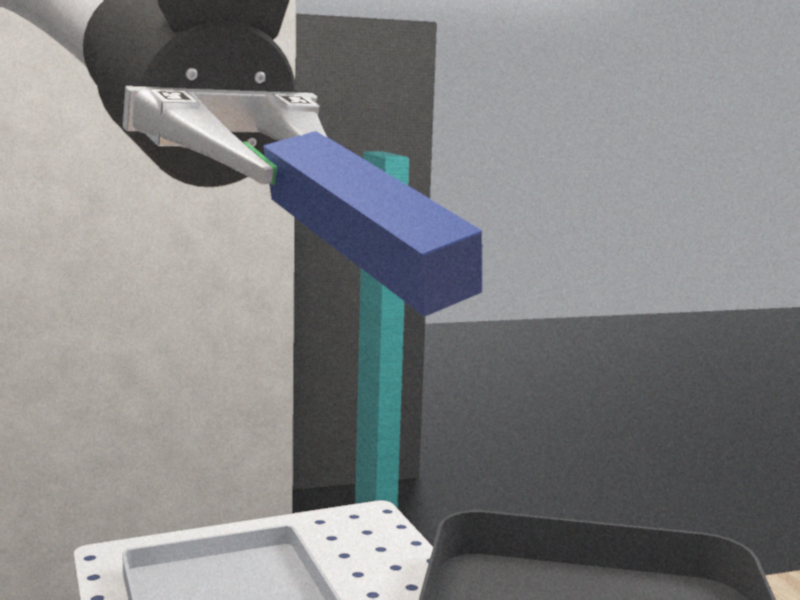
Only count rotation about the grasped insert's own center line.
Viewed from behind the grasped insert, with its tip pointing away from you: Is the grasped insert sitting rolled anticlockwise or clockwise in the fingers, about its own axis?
clockwise
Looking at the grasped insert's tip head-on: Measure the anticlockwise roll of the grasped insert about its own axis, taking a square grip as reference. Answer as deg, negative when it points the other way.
16
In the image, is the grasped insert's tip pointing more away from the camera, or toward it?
toward
